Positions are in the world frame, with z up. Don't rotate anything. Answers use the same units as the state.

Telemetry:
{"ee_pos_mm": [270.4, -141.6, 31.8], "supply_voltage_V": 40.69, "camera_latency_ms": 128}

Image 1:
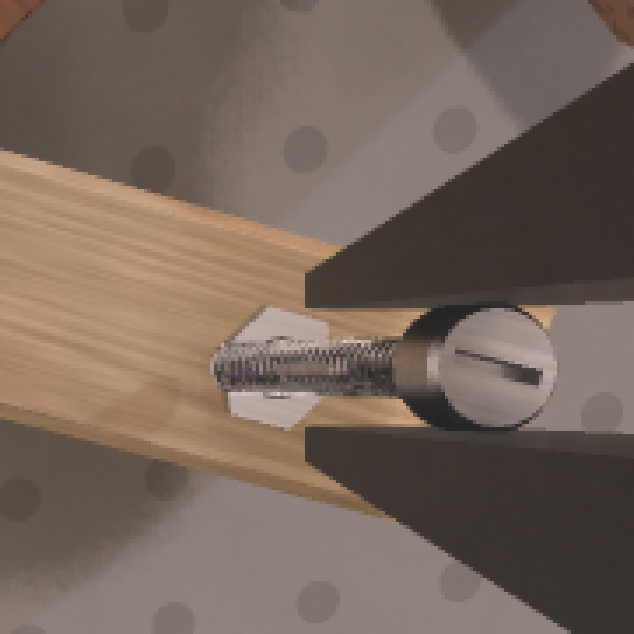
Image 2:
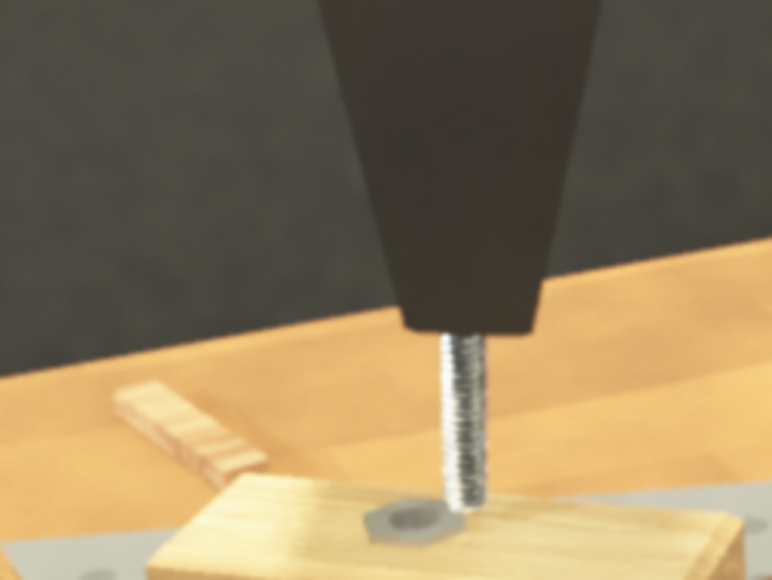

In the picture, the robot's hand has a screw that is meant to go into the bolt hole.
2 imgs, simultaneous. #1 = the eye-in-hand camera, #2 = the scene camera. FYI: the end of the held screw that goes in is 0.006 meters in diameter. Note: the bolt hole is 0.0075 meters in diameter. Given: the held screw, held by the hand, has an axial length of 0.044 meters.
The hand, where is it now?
[270.4, -141.6, 31.8]

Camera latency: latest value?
128 ms

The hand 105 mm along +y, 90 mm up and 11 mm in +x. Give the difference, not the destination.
[11.0, 105.0, 90.0]

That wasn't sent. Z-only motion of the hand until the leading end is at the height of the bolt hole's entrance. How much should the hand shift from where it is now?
[0.0, 0.0, -2.5]
